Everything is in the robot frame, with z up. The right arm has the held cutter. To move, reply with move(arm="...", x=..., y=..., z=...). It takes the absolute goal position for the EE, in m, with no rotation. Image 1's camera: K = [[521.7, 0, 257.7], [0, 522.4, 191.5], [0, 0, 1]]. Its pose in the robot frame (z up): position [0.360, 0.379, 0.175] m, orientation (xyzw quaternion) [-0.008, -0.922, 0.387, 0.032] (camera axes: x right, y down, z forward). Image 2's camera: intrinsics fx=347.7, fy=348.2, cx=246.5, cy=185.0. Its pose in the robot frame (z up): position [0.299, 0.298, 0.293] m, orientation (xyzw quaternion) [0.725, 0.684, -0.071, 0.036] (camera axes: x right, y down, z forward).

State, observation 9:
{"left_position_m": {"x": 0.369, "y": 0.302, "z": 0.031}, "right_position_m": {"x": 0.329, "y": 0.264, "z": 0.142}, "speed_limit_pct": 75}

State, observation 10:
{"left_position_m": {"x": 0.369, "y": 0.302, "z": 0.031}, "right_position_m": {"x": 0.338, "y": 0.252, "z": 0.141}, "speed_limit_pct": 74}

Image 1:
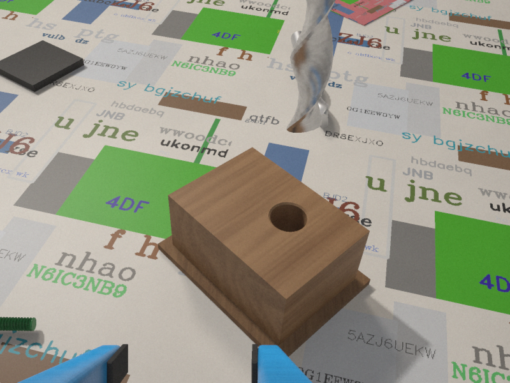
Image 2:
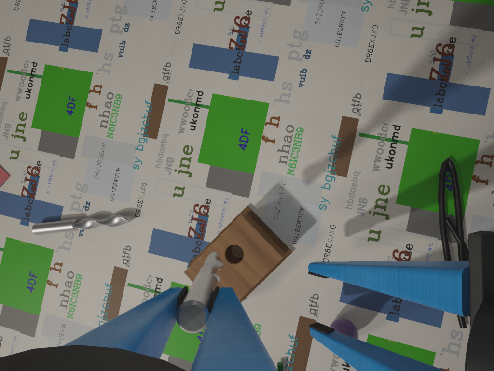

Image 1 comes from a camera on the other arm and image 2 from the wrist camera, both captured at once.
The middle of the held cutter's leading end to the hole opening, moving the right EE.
move(arm="right", x=0.340, y=0.257, z=0.102)
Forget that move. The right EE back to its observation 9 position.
move(arm="right", x=0.329, y=0.264, z=0.142)
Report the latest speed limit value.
74%
